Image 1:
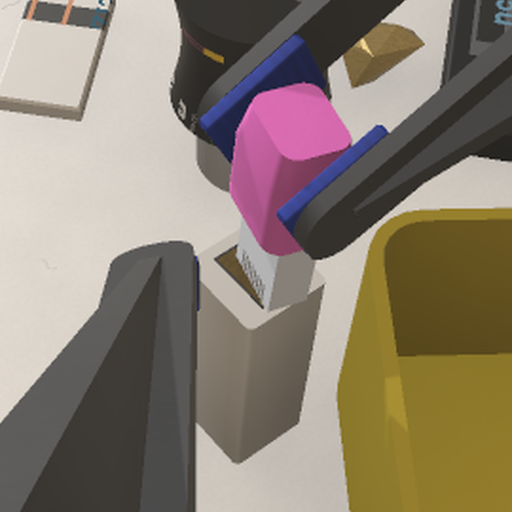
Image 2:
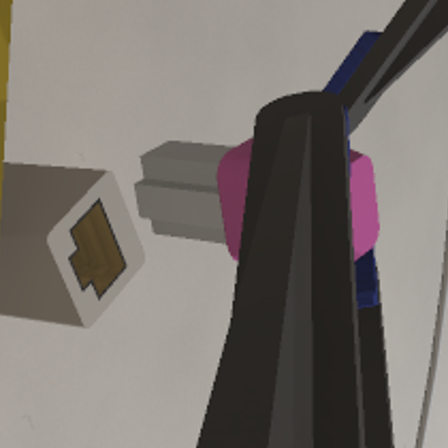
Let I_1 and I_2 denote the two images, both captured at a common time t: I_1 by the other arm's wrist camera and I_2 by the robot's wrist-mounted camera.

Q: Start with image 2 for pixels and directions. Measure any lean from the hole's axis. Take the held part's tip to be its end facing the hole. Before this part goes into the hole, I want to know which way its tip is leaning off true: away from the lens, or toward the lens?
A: Away from the lens
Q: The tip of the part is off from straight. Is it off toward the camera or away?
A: away
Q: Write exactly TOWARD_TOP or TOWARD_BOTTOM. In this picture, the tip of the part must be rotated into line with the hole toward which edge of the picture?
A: TOWARD_BOTTOM
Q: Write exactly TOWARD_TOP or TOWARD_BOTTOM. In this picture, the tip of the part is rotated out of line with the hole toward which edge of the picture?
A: TOWARD_TOP
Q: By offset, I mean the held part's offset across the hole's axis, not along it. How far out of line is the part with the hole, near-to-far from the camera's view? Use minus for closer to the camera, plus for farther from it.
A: -2 mm
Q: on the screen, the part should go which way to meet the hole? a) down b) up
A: a
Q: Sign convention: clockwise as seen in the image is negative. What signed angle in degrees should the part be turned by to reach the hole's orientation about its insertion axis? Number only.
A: 14.9
